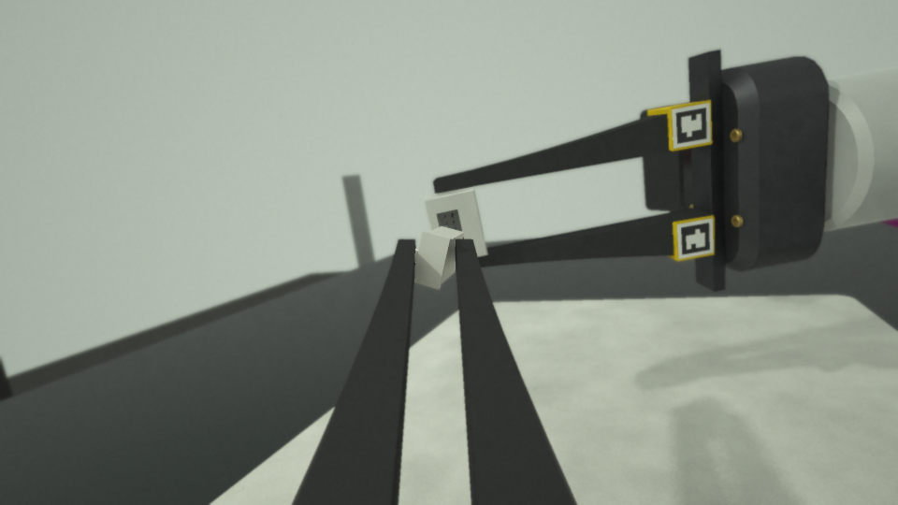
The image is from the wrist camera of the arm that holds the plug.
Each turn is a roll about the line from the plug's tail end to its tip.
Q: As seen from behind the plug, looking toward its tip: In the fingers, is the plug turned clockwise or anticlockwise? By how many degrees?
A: 13° clockwise
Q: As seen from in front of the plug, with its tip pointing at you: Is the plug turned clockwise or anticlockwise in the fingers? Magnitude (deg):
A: 13° anticlockwise
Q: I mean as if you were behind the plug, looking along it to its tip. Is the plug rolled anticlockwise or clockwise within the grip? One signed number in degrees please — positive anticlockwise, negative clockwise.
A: -13
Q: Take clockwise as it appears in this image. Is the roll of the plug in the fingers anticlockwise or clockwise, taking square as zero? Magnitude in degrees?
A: 13° clockwise
